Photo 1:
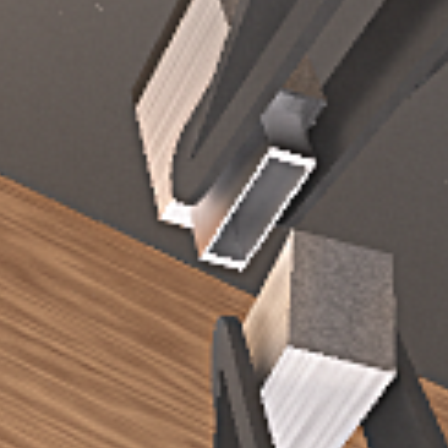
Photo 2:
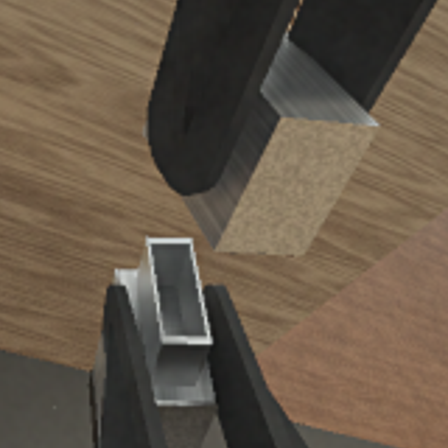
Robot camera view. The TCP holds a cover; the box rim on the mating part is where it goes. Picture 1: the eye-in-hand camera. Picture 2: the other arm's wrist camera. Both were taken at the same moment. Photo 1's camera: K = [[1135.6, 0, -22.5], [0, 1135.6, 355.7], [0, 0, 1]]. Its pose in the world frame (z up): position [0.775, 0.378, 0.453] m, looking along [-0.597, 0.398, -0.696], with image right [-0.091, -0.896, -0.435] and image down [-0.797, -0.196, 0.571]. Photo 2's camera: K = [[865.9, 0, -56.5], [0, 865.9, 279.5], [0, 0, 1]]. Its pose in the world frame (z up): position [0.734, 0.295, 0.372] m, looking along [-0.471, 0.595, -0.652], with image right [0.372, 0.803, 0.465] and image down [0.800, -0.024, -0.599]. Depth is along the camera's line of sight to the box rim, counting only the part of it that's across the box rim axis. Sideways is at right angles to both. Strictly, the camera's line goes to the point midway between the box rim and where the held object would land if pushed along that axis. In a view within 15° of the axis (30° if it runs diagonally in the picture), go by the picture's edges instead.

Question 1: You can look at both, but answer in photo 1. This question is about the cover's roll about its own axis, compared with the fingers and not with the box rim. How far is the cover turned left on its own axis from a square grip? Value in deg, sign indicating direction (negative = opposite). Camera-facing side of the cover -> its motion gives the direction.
-10.2
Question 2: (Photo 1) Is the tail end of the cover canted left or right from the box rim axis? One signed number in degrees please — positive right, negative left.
-14.5
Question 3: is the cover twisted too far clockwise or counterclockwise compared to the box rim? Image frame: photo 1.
counterclockwise
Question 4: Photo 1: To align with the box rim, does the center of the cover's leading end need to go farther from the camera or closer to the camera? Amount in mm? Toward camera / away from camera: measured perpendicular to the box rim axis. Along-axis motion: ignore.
farther, 2.4 mm
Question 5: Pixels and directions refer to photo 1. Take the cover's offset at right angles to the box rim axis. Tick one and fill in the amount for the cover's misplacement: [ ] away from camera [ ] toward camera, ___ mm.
Toward camera, 2.4 mm
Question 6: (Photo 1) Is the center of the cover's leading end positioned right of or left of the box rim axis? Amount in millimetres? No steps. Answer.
right, 2.1 mm
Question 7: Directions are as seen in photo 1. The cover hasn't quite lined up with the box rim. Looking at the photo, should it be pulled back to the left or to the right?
It should be pulled back to the left.
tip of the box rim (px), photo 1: [256, 211]
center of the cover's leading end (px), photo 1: [303, 309]
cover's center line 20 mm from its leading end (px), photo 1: [298, 422]
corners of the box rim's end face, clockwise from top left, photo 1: [271, 148], [316, 161], [242, 269], [199, 258]
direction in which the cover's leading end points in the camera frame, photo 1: [0.20, -0.77, 0.61]
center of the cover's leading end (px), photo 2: [216, 191]
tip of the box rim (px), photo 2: [177, 288]
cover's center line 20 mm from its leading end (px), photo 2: [275, 66]
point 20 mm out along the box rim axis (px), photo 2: [203, 203]
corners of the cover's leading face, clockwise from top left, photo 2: [141, 134], [218, 140], [302, 257], [213, 253]
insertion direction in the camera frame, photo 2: [0.01, 0.65, 0.76]
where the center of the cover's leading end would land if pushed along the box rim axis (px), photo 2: [180, 302]
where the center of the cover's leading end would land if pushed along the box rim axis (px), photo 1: [265, 196]
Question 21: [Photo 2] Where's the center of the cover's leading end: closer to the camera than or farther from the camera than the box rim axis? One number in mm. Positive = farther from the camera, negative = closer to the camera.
-3.0
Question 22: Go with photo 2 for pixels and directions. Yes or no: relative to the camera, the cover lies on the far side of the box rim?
No
